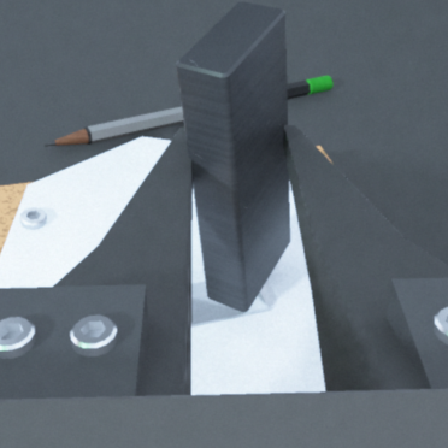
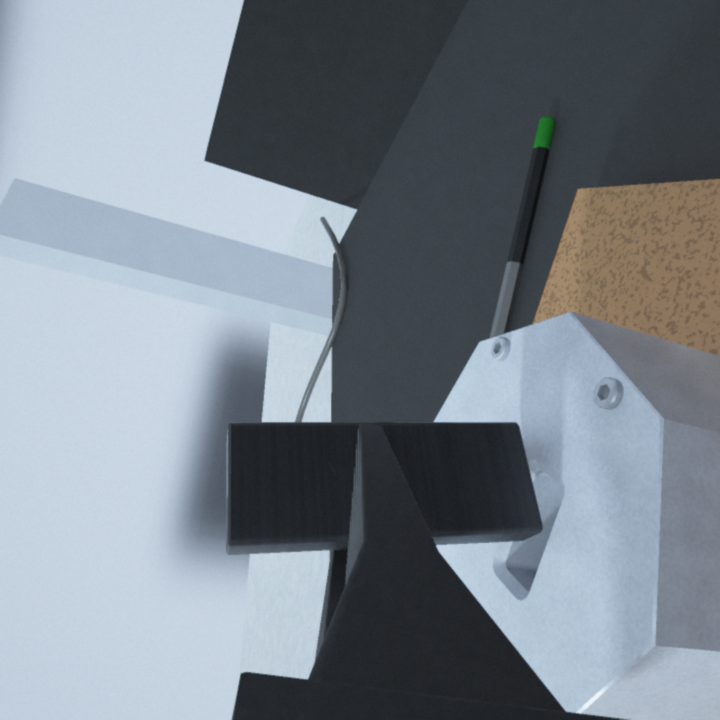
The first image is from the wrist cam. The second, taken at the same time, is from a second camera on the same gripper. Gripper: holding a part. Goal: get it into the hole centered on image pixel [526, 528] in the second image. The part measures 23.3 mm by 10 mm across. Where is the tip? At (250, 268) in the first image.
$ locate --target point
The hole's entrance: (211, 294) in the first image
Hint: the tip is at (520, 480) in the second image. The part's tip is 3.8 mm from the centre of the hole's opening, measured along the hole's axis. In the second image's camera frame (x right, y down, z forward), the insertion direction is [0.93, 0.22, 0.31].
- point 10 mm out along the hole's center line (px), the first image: (218, 263)
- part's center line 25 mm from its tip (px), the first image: (244, 186)
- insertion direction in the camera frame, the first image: [-0.14, 0.81, 0.58]
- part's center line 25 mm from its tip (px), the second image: (407, 483)
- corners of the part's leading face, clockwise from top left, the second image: (500, 438), (518, 423), (543, 529), (522, 539)
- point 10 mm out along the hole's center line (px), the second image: (486, 522)
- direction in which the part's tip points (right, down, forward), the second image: [0.98, 0.02, 0.22]
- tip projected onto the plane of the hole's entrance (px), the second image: (535, 483)
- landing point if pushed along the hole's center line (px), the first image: (247, 279)
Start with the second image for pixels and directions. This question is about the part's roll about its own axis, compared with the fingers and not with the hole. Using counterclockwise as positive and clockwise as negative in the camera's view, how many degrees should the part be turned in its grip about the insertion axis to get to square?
+31°
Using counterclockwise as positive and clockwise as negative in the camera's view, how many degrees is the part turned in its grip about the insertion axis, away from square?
-31°
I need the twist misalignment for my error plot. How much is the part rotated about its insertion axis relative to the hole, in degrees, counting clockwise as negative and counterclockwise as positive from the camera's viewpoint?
41°
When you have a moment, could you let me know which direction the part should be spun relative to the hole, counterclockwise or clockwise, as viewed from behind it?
Clockwise
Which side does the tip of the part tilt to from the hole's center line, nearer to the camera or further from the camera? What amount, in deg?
nearer, 7°
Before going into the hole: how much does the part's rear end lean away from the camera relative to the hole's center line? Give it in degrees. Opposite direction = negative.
+7
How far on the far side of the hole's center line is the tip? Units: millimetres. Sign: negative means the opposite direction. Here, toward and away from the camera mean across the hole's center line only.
-1.5
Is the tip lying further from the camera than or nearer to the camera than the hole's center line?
nearer
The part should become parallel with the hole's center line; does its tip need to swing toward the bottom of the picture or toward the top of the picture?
down
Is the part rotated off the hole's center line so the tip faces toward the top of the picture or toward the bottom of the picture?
up
